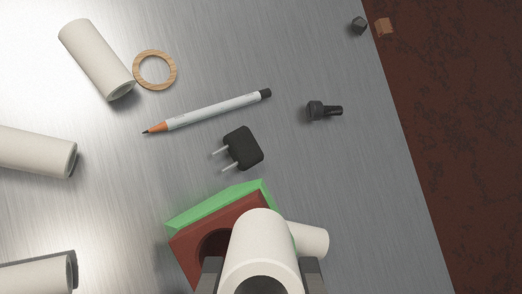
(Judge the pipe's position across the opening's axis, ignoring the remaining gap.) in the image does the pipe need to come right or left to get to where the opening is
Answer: left

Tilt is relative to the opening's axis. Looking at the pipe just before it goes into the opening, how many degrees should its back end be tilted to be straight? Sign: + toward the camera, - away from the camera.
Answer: +3°

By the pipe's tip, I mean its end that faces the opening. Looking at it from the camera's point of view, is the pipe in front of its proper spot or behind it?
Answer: front

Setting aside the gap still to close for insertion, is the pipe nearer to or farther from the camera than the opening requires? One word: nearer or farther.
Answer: nearer

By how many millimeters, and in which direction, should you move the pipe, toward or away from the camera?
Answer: 23.5 mm away from the camera

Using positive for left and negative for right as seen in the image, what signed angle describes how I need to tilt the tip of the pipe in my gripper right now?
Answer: -3°
